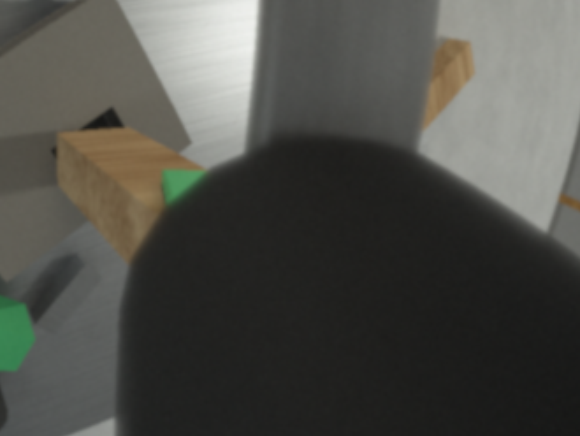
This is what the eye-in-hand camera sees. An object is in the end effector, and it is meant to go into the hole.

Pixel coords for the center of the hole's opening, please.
[94, 148]

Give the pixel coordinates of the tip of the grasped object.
[93, 154]

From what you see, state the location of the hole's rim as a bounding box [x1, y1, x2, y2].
[50, 105, 136, 190]

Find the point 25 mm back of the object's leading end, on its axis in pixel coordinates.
[115, 172]

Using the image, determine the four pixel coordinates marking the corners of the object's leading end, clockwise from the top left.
[58, 134], [126, 129], [124, 174], [59, 181]

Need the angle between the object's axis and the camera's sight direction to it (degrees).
25

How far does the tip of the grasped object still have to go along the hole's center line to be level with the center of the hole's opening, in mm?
2.8 mm

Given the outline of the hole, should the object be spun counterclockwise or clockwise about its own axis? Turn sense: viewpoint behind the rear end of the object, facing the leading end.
Counterclockwise
